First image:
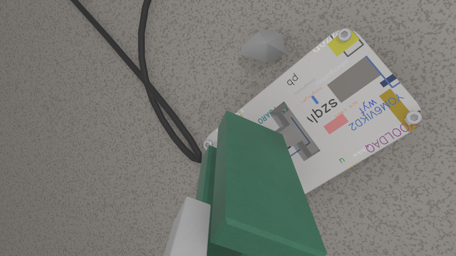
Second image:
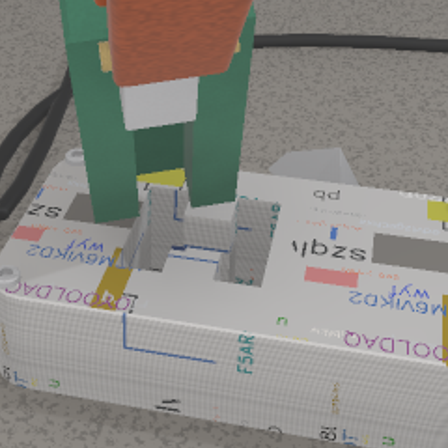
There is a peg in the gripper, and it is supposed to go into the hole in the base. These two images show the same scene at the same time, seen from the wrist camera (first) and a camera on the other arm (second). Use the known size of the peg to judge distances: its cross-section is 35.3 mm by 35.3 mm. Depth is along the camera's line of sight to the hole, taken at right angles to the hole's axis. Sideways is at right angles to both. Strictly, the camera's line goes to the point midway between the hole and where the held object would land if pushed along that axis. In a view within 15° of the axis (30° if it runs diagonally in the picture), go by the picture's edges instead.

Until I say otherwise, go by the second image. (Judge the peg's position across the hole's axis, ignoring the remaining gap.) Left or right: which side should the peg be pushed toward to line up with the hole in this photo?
right

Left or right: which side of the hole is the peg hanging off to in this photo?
left

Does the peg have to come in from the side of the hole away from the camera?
Yes

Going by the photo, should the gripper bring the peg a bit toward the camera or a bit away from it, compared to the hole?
A bit toward the camera, 12.7 mm.

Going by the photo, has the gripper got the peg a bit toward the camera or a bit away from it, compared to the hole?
A bit away from the camera, 12.7 mm.

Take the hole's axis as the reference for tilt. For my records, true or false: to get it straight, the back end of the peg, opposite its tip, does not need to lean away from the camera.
False

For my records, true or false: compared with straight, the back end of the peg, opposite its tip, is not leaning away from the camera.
True

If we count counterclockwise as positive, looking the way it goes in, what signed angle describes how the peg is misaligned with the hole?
23°

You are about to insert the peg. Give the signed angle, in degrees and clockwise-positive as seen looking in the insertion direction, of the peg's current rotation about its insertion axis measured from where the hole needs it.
-23°

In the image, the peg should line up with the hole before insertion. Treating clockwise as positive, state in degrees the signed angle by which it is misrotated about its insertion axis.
-23°
